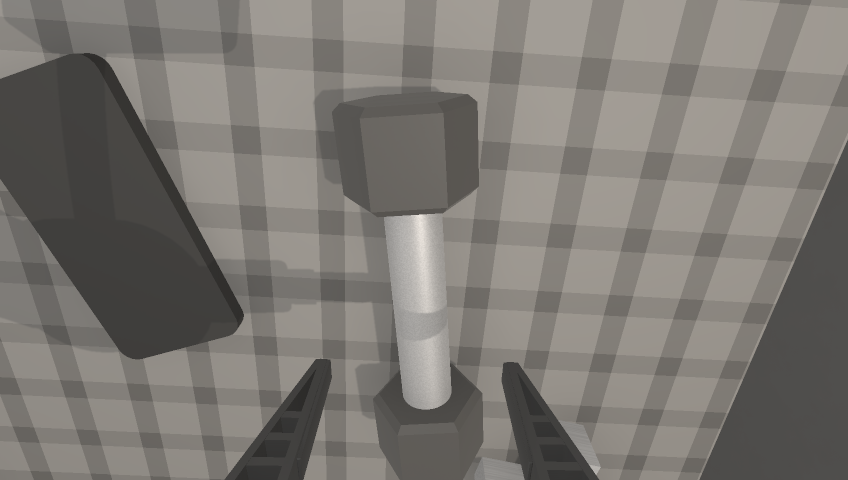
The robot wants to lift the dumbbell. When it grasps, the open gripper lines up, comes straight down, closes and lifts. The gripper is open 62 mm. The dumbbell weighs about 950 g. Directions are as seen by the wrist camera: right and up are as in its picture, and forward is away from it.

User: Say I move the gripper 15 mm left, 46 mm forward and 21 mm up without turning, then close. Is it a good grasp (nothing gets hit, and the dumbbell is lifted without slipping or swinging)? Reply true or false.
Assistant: true

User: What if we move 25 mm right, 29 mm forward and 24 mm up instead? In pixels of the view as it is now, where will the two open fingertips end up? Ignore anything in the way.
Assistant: (403, 292) and (548, 295)

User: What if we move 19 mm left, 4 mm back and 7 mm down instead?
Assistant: (274, 393) and (450, 396)

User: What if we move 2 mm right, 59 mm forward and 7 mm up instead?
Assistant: (360, 319) and (485, 321)

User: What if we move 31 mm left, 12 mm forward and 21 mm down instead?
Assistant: (258, 412) and (417, 415)
